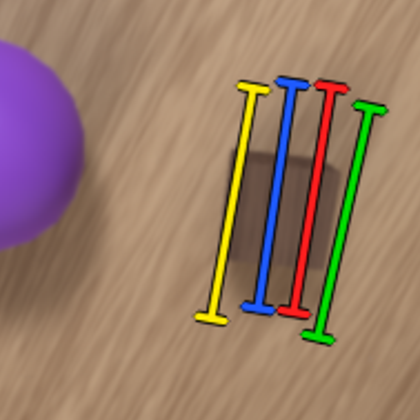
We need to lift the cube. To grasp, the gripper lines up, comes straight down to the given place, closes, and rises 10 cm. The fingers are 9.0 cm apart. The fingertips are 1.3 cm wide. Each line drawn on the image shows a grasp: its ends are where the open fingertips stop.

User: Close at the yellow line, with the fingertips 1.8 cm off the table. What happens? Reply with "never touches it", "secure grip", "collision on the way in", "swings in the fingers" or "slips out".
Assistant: secure grip
